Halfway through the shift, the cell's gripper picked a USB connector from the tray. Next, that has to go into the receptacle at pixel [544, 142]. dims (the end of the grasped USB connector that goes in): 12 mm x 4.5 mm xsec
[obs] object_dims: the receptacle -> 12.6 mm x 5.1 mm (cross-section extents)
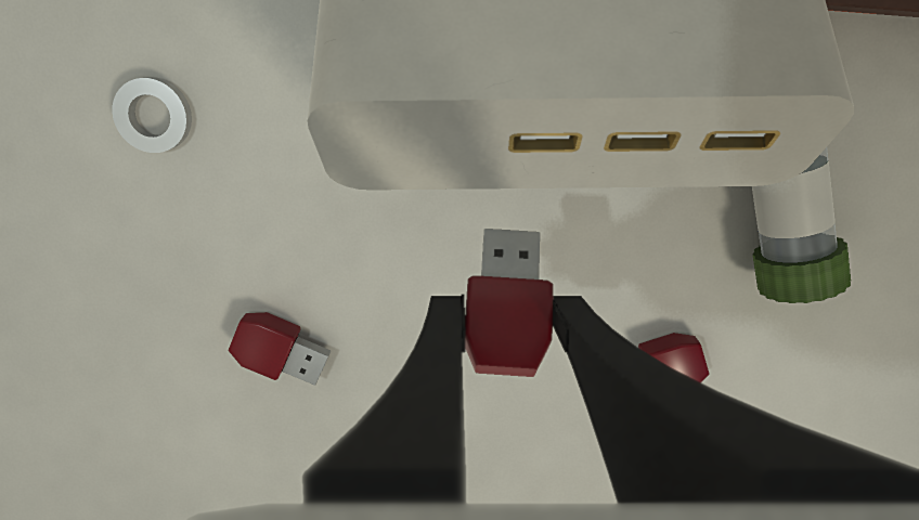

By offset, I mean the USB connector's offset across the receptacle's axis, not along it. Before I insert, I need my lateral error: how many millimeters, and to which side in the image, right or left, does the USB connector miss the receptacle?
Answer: 7.7 mm, left
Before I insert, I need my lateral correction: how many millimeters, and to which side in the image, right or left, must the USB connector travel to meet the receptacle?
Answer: 7.7 mm, right
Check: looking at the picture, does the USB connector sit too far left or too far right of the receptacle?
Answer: Too far left
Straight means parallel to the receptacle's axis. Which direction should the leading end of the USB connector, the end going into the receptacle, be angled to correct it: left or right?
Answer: left
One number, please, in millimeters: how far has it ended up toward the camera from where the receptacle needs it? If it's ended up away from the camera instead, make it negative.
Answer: -16.6 mm
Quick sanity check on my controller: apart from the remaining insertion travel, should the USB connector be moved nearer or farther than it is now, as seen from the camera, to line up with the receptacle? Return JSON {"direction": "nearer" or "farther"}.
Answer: {"direction": "nearer"}
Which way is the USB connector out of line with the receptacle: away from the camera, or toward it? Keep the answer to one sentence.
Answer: It is out of line away from the camera.
